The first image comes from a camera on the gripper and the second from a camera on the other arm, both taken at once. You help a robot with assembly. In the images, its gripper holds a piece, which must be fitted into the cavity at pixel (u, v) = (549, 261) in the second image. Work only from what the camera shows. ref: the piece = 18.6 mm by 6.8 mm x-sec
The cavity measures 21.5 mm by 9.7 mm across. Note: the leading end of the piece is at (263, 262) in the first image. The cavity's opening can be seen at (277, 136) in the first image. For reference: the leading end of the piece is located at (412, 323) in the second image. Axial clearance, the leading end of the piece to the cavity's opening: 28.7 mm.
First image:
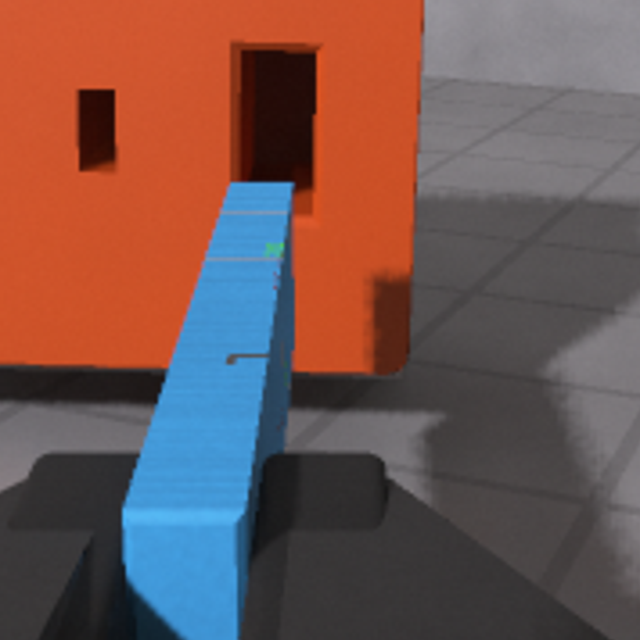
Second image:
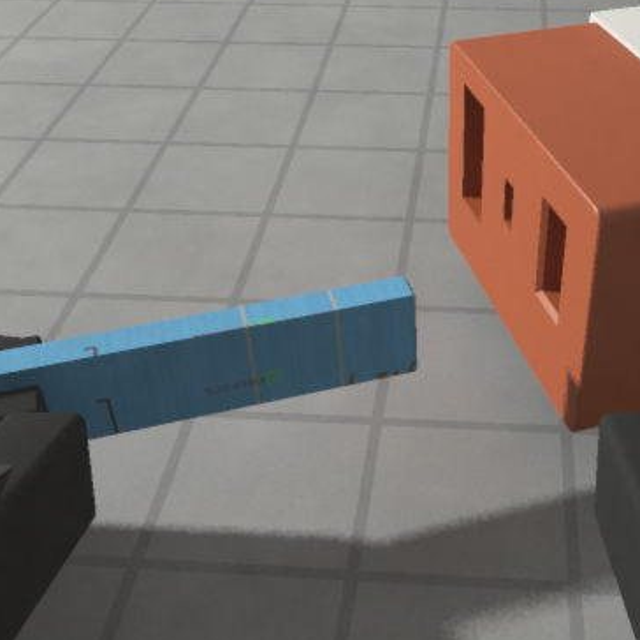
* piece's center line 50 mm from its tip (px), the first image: (231, 430)
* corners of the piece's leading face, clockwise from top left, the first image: (235, 185), (288, 185), (289, 337), (239, 337)
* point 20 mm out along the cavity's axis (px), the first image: (269, 168)
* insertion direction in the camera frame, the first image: [0.00, -0.30, 0.95]
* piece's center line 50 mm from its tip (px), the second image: (154, 375)
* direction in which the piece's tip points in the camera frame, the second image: [0.95, -0.19, 0.23]
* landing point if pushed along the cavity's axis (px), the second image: (546, 297)
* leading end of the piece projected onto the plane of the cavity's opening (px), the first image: (274, 204)
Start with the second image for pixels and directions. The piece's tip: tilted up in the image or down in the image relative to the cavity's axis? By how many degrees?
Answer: 0 degrees
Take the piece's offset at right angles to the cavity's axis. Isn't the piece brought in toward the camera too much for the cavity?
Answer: No
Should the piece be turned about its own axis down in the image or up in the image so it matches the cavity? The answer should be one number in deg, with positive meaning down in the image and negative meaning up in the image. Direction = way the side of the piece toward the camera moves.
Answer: +2
